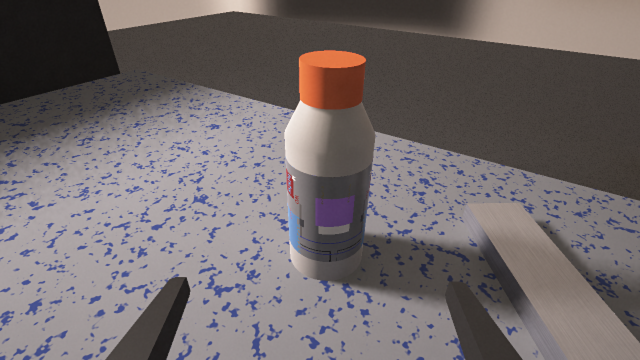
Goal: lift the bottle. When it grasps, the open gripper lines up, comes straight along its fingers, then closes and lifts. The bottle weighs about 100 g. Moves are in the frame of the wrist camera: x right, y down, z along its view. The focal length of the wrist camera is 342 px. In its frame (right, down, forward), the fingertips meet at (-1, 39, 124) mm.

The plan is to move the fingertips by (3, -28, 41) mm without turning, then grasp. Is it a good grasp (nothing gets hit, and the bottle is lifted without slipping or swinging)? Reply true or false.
false
